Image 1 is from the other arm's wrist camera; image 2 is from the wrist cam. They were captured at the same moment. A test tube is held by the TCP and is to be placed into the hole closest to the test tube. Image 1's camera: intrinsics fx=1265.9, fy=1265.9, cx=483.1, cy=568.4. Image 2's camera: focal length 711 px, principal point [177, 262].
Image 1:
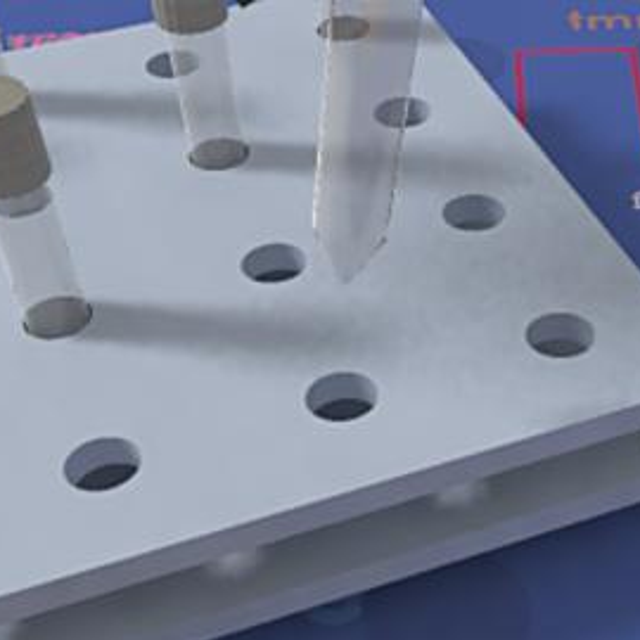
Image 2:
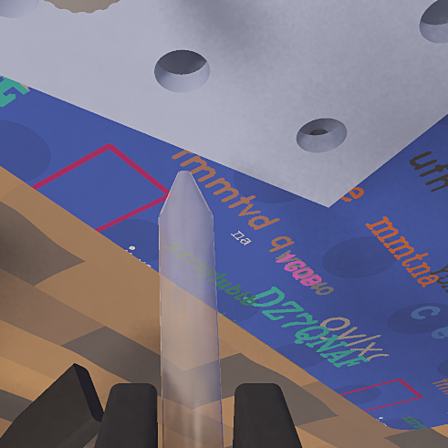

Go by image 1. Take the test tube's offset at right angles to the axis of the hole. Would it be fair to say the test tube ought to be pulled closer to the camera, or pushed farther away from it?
pushed

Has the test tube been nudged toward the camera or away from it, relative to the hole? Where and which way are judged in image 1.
Toward it

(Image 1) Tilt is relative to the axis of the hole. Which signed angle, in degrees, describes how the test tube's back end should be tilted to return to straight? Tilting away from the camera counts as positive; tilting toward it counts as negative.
+8°

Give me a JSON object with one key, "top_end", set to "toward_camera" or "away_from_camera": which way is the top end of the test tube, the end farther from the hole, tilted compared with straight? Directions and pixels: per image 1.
{"top_end": "toward_camera"}

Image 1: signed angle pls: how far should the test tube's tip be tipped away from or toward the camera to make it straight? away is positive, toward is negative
-8°

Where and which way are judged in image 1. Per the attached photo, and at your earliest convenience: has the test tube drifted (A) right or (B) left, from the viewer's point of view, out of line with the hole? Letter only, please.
A

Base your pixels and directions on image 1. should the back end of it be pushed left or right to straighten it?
left
